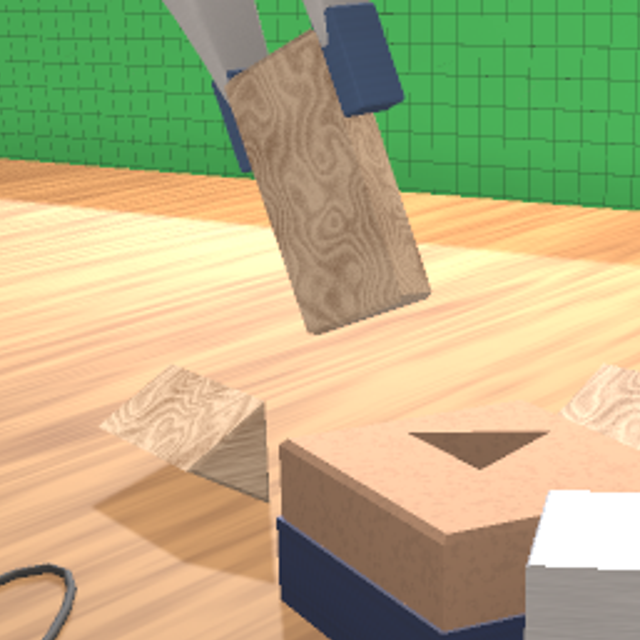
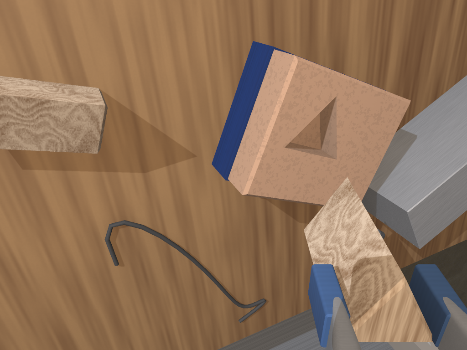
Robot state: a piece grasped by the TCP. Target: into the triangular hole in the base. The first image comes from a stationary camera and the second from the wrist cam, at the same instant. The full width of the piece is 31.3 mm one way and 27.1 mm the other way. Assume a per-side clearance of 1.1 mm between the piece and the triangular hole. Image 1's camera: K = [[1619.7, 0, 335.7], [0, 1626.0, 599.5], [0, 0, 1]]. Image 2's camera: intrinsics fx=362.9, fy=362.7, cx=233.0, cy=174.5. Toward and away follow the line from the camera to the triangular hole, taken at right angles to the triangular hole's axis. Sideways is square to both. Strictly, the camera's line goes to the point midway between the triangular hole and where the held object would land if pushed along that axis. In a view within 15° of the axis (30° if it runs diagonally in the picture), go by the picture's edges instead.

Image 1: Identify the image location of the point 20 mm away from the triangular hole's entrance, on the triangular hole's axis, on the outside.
(479, 361)
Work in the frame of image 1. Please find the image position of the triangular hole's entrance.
(479, 444)
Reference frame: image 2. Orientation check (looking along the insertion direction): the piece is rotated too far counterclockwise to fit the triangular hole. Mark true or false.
True
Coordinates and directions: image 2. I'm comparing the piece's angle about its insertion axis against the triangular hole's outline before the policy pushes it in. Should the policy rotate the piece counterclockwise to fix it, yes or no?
No.
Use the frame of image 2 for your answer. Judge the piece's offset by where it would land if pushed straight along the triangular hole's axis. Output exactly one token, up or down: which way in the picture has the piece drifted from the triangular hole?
down
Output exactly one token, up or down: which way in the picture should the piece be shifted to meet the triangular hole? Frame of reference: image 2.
up
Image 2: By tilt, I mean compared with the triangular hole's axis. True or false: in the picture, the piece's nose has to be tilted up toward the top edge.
False
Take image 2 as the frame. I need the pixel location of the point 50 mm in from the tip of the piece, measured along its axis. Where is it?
(380, 299)
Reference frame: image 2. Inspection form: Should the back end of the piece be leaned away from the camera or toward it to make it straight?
The back end should be leaned 18° away from the camera.
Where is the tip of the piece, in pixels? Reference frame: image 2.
(340, 211)
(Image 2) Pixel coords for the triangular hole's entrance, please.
(319, 135)
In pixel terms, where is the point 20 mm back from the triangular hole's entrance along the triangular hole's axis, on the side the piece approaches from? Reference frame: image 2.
(345, 149)
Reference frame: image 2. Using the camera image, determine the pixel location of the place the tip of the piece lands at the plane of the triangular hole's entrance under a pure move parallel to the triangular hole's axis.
(298, 178)
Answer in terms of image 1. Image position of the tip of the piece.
(382, 312)
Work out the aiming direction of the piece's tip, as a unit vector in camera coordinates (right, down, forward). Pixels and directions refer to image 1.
[0.32, 0.94, 0.11]
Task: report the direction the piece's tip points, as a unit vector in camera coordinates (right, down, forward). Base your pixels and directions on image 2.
[0.00, -0.47, 0.88]
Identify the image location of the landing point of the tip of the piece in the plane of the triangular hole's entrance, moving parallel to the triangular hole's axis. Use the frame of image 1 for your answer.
(384, 458)
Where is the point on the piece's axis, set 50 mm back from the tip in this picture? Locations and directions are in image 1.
(309, 94)
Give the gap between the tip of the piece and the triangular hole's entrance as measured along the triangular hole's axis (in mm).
34.2 mm
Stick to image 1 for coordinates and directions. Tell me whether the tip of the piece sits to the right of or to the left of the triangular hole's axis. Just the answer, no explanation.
left
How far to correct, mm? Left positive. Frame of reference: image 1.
-22.2 mm
